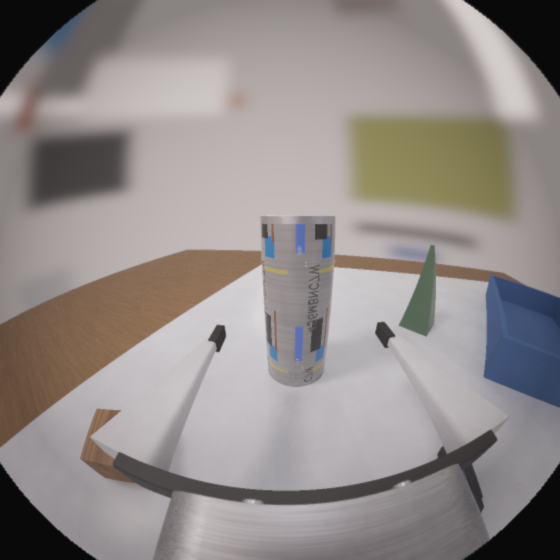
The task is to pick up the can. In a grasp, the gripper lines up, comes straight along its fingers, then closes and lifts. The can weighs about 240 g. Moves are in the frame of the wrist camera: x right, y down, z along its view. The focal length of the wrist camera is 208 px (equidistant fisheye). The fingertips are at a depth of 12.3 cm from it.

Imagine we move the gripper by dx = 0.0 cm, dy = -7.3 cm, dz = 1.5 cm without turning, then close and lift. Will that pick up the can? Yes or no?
Yes

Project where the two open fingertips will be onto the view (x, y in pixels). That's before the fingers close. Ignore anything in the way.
(232, 221) and (365, 221)

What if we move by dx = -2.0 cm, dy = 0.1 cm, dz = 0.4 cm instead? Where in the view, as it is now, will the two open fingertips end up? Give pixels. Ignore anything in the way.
(199, 328) and (345, 329)

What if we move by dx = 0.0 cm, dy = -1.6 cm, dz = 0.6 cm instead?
(227, 304) and (373, 302)

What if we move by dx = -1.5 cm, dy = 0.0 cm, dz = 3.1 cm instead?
(218, 320) and (340, 320)
